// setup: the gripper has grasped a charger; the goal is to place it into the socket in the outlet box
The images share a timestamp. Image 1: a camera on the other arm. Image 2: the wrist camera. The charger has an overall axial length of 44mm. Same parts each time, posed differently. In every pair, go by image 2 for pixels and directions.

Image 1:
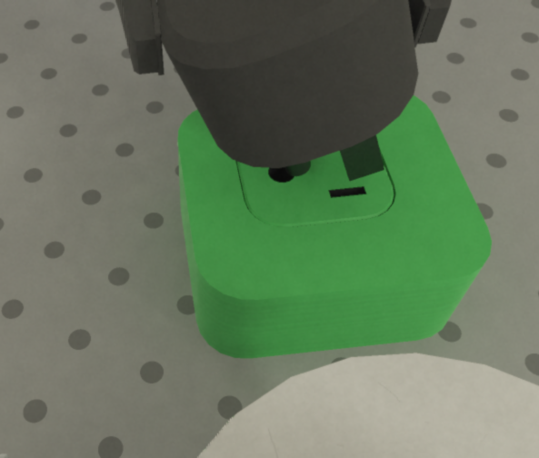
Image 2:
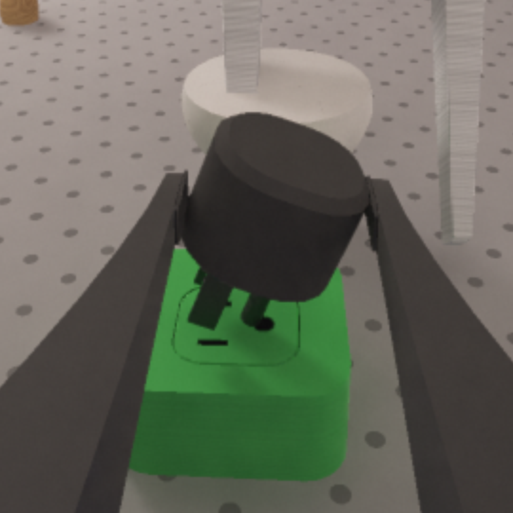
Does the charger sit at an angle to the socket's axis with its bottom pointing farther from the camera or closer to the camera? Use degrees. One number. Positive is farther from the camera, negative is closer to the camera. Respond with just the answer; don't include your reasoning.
2
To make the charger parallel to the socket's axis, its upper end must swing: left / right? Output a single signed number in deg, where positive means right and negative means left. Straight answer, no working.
-20
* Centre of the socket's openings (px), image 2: [237, 322]
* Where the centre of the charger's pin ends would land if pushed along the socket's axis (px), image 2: [224, 322]
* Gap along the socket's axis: 2.9 mm

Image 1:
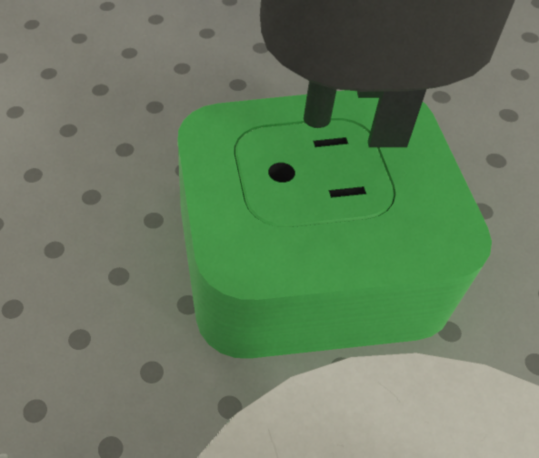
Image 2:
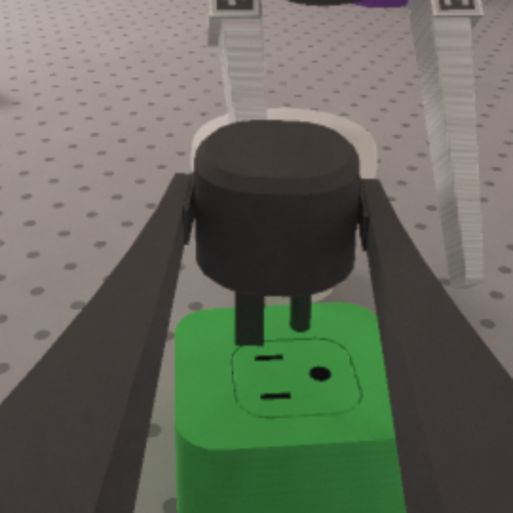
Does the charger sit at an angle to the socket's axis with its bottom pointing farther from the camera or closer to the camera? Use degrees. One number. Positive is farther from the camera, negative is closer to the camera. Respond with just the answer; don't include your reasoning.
3
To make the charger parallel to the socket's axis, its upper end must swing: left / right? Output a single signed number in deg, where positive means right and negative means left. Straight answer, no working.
0
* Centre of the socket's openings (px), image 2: [294, 375]
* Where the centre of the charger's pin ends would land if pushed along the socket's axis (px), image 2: [272, 374]
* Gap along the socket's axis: 12.7 mm

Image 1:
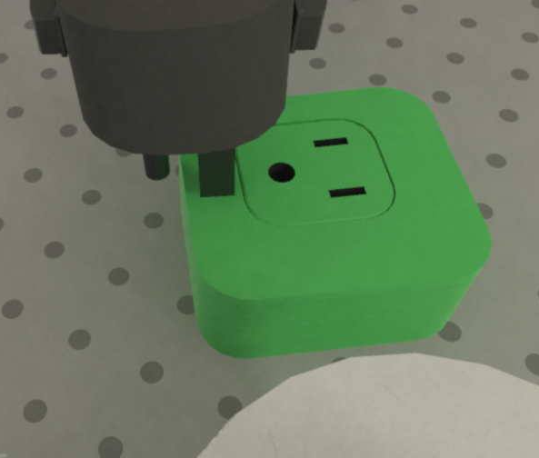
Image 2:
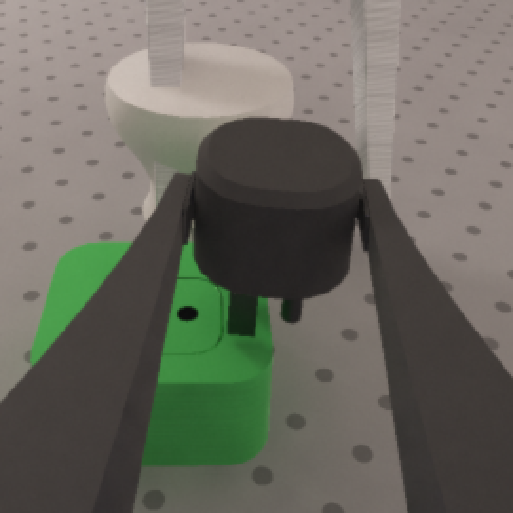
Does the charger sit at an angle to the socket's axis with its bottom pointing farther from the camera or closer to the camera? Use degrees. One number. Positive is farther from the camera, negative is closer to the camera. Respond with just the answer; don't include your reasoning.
4
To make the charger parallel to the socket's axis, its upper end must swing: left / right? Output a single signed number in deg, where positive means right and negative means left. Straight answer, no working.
-2
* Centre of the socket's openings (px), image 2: [161, 313]
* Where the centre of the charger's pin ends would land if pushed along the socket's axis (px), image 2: [264, 318]
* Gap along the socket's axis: 1.0 mm

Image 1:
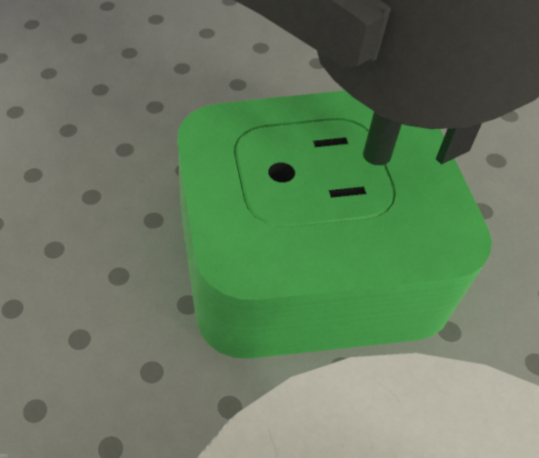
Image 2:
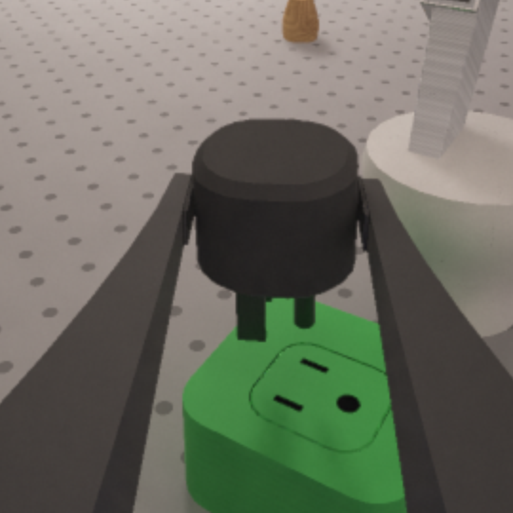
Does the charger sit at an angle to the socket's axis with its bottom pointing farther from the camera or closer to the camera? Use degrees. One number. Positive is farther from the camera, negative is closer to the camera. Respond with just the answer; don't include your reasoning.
2
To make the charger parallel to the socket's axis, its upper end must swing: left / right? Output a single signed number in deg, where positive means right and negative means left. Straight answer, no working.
1
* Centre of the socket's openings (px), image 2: [323, 392]
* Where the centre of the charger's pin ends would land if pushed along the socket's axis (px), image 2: [277, 356]
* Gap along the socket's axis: 9.7 mm

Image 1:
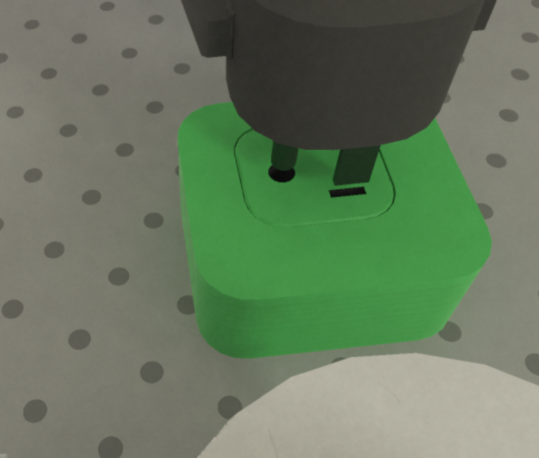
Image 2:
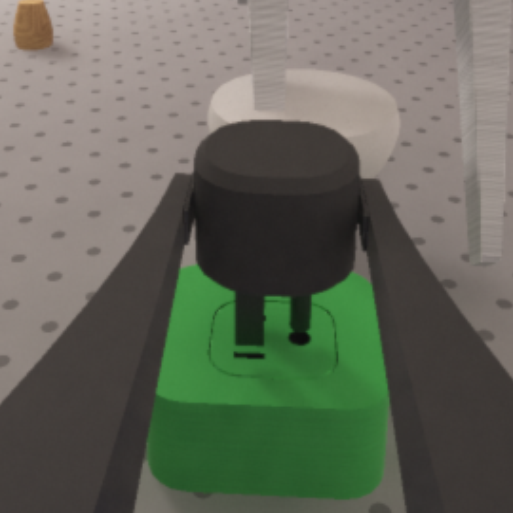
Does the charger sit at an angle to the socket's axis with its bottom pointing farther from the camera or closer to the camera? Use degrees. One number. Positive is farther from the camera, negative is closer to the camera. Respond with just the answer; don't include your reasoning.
0
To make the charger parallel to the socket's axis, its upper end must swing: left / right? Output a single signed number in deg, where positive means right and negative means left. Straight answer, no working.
0
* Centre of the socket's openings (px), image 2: [273, 336]
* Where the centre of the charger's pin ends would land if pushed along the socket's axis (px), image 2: [273, 336]
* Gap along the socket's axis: 2.8 mm

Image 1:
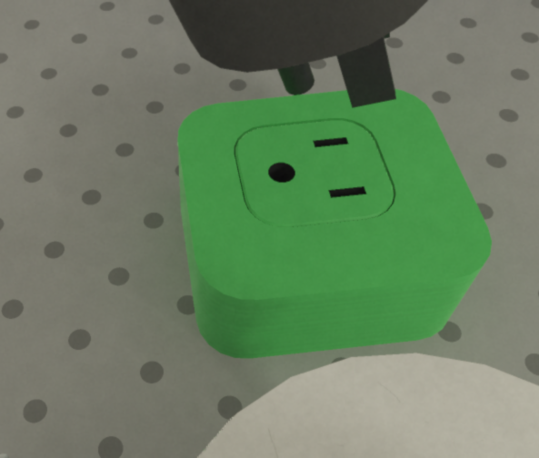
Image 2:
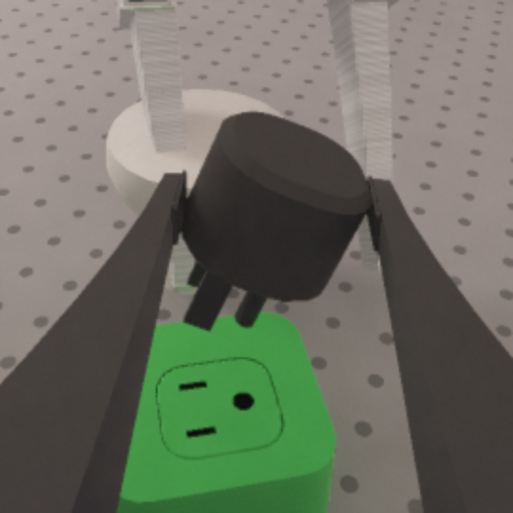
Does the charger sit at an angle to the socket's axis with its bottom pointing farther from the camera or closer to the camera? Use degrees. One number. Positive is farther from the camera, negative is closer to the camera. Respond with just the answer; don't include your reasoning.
-5
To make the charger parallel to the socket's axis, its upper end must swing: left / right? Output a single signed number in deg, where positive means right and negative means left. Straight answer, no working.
-21
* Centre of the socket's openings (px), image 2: [218, 404]
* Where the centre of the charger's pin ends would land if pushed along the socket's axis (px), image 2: [216, 393]
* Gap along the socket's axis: 25.3 mm
